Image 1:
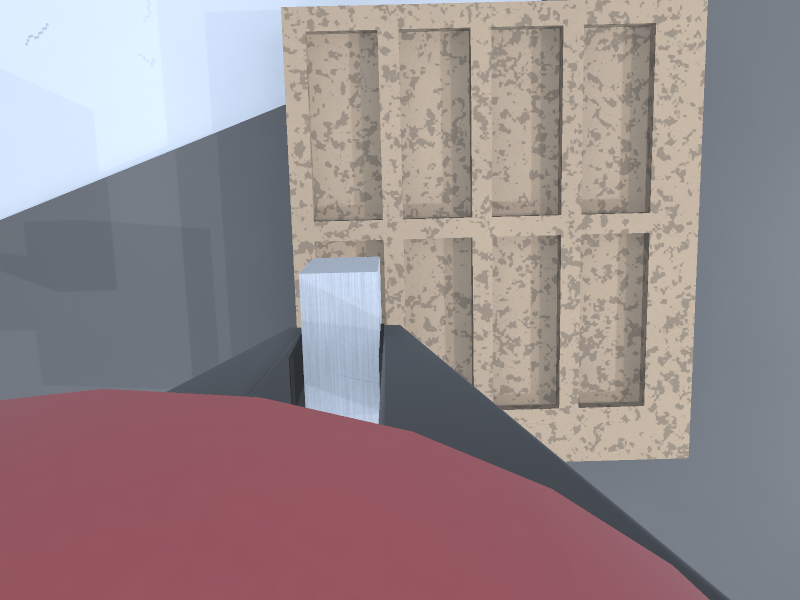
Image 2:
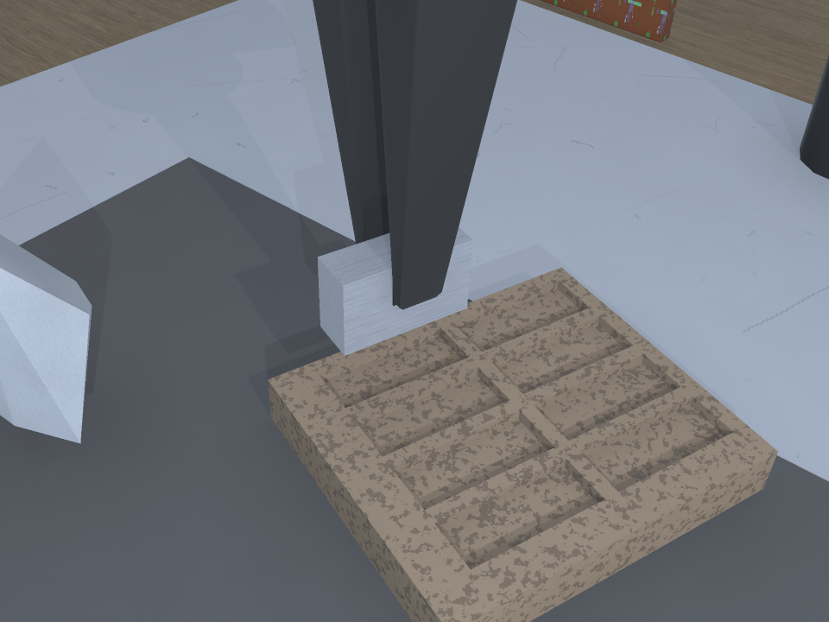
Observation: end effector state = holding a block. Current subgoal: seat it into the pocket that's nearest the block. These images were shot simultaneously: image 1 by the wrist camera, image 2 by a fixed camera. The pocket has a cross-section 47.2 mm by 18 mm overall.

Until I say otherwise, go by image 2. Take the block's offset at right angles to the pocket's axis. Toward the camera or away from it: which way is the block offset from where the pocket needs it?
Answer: Toward

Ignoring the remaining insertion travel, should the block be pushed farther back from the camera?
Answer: Yes.

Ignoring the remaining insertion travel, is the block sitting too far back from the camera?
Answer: No.
